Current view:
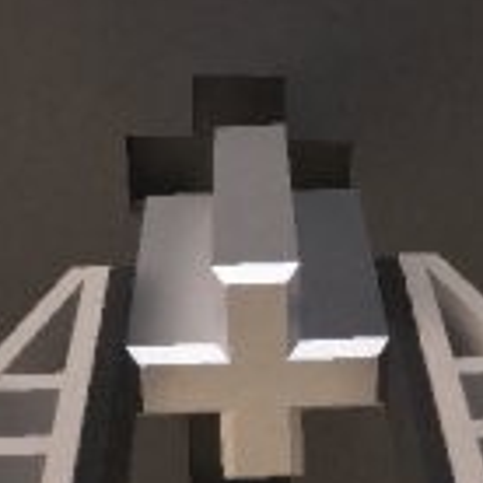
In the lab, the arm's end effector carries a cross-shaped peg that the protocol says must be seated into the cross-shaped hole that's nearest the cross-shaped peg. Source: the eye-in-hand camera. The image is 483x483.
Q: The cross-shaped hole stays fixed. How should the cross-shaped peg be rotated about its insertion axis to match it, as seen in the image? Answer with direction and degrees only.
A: clockwise 2 degrees
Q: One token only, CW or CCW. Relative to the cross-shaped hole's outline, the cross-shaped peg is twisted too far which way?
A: CCW
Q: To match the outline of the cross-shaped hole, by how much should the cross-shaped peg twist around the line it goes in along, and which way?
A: Clockwise, 2°.
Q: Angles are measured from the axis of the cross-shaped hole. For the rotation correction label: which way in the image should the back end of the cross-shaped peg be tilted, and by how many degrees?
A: Left, 4°
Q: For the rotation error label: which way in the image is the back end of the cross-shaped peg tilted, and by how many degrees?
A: Right, 4°
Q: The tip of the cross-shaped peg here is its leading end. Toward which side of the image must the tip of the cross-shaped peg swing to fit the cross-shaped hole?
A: Right
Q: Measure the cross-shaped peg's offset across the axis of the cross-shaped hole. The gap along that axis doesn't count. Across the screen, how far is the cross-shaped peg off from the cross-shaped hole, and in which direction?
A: 2.1 mm to the right
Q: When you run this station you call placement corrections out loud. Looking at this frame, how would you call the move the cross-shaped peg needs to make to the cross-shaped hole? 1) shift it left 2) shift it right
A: 1
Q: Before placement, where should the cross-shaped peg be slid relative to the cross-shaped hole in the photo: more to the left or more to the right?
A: It should be slid more to the left.
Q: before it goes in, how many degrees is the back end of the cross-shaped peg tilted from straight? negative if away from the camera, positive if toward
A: +2°
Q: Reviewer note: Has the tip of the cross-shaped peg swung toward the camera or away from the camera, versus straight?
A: The tip has swung 2° away from the camera.
